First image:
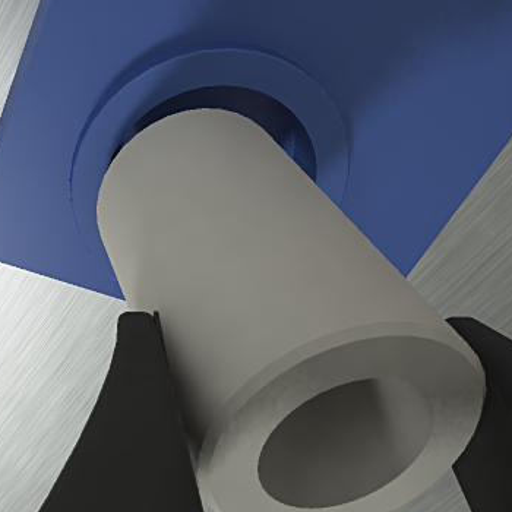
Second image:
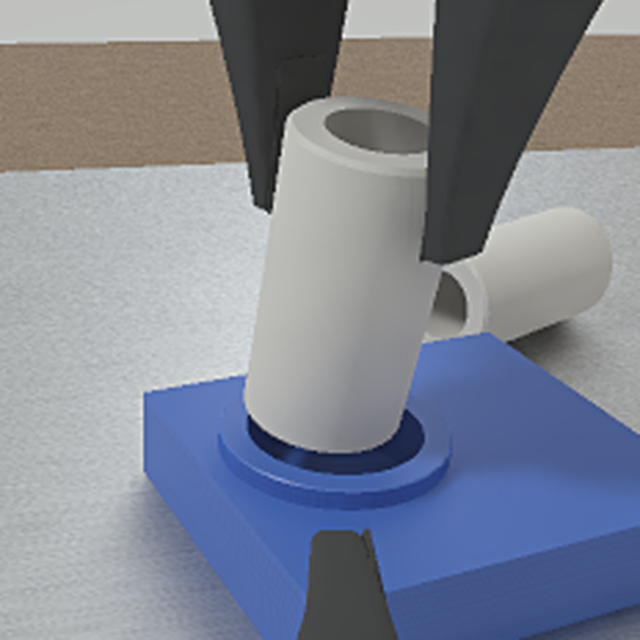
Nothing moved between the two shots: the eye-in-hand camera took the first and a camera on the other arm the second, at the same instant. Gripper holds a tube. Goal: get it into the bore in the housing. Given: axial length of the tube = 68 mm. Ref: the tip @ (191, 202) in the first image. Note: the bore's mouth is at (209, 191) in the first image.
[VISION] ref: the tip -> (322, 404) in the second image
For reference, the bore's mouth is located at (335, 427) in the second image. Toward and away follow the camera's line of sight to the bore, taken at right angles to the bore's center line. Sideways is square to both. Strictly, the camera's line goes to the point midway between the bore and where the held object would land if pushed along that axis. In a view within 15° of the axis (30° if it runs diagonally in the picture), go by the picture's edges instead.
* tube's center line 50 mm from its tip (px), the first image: (289, 358)
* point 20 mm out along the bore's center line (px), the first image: (229, 238)
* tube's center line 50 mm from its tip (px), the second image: (363, 214)
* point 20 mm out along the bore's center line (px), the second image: (343, 353)
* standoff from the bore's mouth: 4.6 mm
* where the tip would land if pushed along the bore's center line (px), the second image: (320, 420)
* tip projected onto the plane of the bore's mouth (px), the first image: (187, 192)
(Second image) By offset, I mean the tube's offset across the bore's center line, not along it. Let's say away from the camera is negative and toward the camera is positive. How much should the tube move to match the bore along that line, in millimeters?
+2.6 mm
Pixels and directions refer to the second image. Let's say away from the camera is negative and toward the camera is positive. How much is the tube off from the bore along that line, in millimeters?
-2.6 mm
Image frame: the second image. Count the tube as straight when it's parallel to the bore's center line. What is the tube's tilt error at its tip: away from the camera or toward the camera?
The tip is off by 6° away from the camera.
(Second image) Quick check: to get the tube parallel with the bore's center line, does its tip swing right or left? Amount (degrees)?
right, 5°
